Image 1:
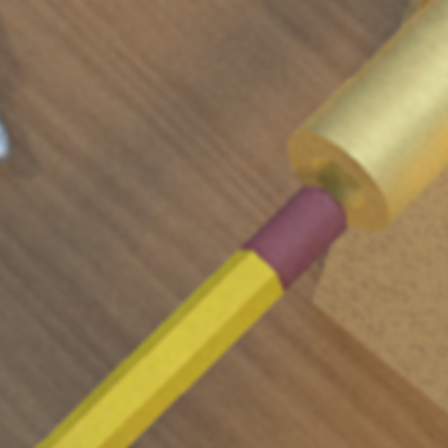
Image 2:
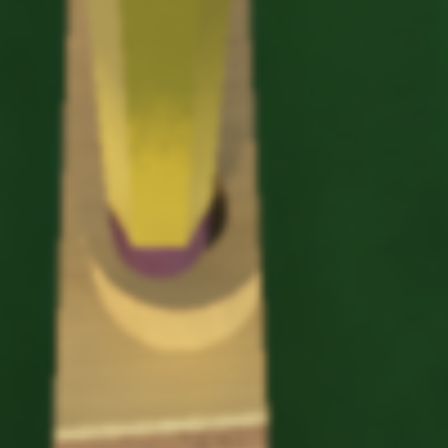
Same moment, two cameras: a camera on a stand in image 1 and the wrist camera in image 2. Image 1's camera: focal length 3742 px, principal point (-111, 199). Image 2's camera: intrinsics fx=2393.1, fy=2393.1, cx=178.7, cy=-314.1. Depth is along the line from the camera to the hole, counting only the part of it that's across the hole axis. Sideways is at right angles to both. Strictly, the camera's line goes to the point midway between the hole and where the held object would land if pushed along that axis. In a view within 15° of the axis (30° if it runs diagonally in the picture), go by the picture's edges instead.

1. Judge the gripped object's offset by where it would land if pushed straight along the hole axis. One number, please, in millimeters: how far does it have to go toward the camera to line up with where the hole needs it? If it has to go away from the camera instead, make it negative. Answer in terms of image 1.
-2.8 mm
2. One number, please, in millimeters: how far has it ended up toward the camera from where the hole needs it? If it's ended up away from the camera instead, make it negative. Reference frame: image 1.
+2.8 mm
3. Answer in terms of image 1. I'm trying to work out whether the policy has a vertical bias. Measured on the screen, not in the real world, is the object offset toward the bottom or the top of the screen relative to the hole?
Bottom
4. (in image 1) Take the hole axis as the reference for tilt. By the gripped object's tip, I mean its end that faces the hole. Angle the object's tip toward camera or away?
away
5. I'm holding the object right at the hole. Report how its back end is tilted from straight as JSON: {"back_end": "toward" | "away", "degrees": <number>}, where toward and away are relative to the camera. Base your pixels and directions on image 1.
{"back_end": "away", "degrees": 3}
